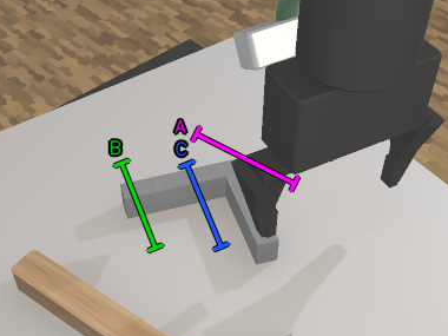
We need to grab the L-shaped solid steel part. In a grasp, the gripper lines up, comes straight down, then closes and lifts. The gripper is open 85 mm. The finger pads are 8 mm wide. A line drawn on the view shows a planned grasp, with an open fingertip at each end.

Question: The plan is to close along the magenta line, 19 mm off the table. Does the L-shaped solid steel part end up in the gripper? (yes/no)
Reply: no
